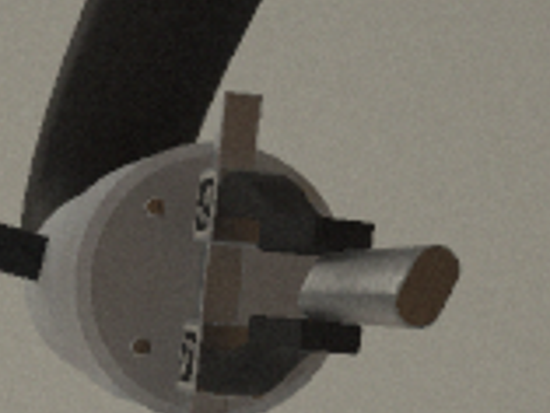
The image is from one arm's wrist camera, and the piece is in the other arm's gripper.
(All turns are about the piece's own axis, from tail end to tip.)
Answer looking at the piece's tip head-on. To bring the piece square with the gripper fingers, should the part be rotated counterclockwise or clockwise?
counterclockwise

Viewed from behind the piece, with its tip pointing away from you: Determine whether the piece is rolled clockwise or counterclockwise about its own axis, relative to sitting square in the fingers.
counterclockwise
